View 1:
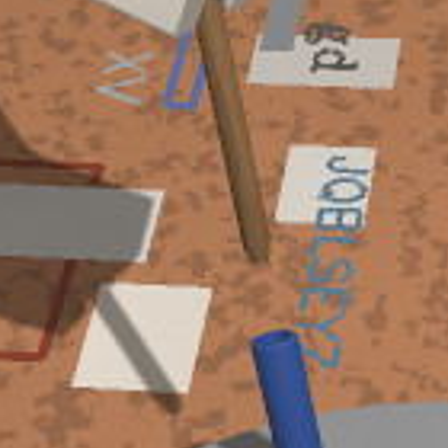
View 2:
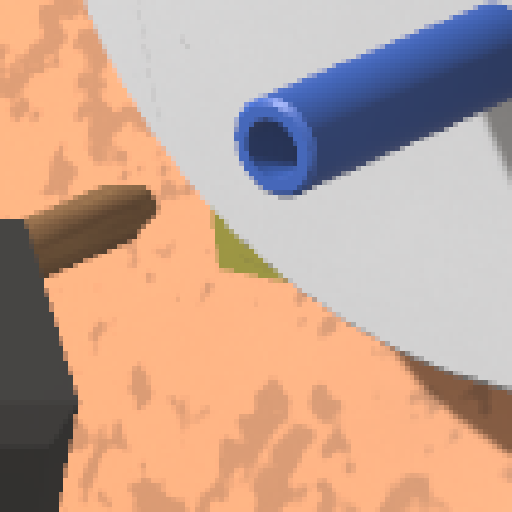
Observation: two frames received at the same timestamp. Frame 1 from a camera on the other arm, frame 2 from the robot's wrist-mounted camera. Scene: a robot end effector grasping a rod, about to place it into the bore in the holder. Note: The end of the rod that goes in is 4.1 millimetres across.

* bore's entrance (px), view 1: [273, 337]
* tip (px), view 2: [143, 202]
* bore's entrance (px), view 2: [271, 149]
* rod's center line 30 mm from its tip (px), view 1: [215, 48]
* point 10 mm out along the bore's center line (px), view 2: [166, 194]
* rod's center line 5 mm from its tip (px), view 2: [87, 226]
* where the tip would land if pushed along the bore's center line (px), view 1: [277, 336]
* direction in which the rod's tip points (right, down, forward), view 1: [0.15, 0.88, 0.44]
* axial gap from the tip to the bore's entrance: 11.5 mm
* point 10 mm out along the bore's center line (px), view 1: [259, 272]
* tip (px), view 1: [260, 261]

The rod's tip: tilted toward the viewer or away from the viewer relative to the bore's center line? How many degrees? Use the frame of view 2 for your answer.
toward, 1°
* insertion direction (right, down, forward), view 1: [0.16, 0.88, 0.44]
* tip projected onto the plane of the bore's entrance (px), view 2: [265, 150]

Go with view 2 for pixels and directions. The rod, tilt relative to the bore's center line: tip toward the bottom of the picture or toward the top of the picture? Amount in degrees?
down, 1°

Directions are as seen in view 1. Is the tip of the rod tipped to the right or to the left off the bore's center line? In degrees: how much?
left, 1°

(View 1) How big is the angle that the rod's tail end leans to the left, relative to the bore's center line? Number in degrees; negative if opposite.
-1
